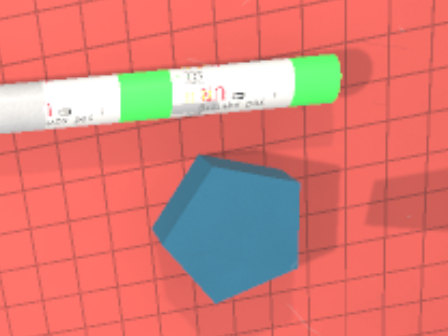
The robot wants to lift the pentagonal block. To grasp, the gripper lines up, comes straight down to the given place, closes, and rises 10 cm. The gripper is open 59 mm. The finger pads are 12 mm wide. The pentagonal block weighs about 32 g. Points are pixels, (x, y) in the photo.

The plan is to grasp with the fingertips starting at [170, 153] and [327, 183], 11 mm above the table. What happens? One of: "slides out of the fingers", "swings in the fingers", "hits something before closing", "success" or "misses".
success
